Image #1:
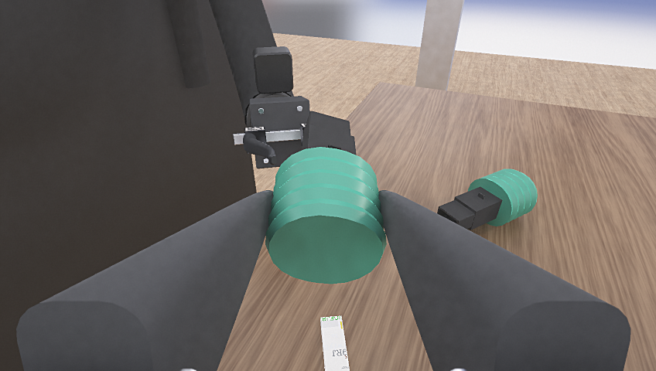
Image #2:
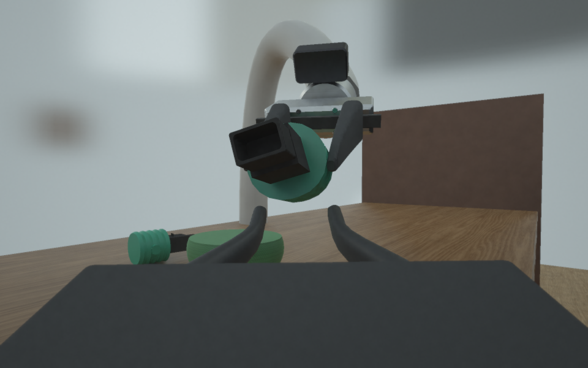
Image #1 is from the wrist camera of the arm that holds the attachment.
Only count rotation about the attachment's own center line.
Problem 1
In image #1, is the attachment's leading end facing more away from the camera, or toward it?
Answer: Away
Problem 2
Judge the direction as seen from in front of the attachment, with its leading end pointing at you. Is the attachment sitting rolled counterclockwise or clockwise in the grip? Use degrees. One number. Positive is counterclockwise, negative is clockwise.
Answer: 17
